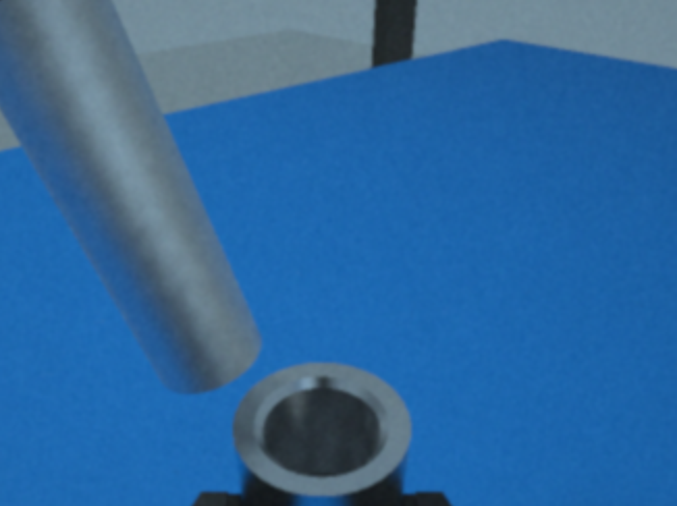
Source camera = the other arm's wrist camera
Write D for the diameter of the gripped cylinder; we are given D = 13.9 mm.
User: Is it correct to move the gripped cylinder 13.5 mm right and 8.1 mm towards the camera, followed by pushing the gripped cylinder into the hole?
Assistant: Not yet. Tilt the gripped cylinder's tail end 16.0 degrees right and 5.3 degrees towards the camera, pivoting on its tip. Then make that move, and guide it straight in.
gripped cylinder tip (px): (210, 355)
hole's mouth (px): (321, 424)
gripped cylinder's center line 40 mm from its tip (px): (41, 29)
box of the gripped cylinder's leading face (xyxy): [159, 320, 261, 394]
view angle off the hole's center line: 41.9 degrees
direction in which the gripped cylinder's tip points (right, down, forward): [0.28, 0.67, 0.69]
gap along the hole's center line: 5.6 mm
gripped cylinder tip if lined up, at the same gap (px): (321, 393)
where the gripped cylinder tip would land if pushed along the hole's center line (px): (214, 387)
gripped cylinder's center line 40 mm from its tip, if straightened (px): (159, 19)
